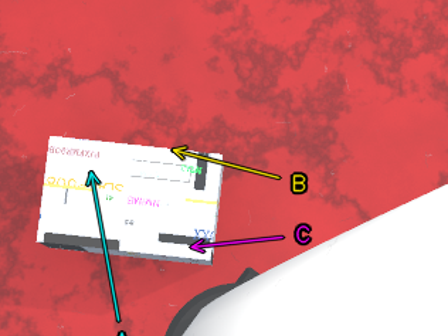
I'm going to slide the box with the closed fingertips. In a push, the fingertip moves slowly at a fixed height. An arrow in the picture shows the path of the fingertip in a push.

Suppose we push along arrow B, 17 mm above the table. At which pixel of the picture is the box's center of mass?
(133, 202)

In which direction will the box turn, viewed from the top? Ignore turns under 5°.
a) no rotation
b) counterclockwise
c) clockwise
b
